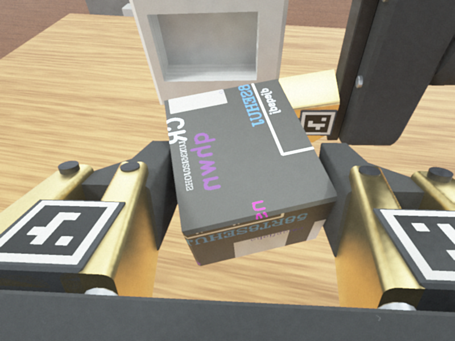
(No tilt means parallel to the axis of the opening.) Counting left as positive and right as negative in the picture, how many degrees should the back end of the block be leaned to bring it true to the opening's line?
14°
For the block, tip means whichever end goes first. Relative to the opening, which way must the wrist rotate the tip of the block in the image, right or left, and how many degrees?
Right, 14 degrees
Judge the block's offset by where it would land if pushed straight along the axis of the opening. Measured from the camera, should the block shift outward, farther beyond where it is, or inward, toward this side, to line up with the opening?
Inward
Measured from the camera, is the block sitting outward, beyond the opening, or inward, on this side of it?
Outward
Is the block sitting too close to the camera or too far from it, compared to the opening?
Too far
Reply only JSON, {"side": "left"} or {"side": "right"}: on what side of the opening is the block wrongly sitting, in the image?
{"side": "right"}
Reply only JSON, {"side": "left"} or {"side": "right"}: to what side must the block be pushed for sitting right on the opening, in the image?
{"side": "left"}
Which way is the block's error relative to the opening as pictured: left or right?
Right
